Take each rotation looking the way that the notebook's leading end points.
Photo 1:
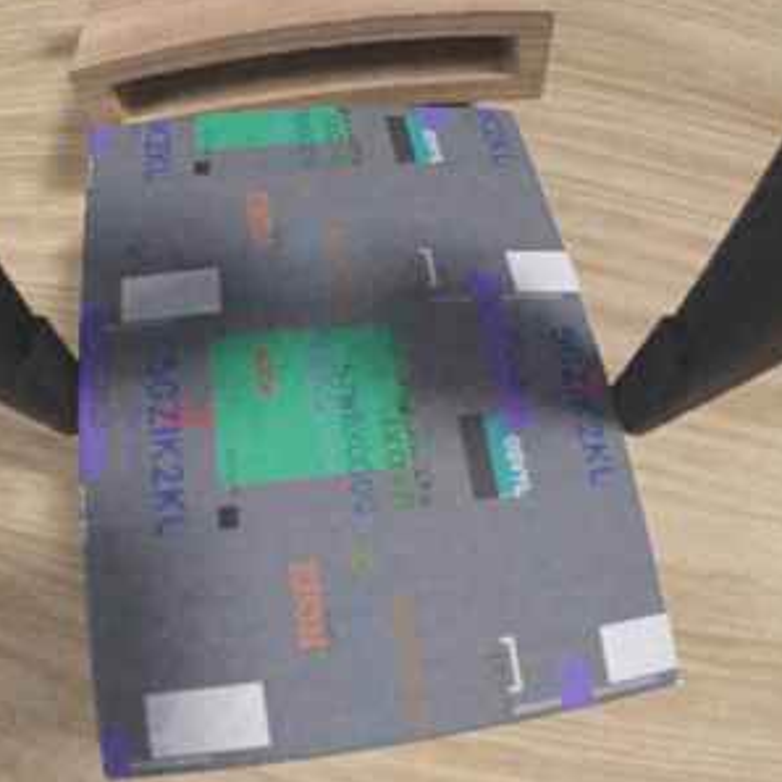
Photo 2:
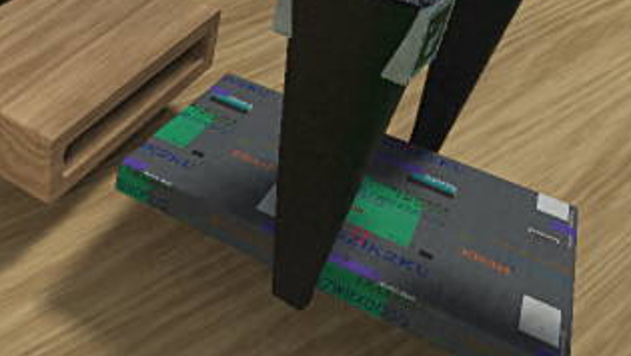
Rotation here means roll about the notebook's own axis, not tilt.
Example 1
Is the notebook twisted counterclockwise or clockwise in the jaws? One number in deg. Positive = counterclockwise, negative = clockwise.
-6
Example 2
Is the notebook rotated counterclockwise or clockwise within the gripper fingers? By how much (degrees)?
6° clockwise
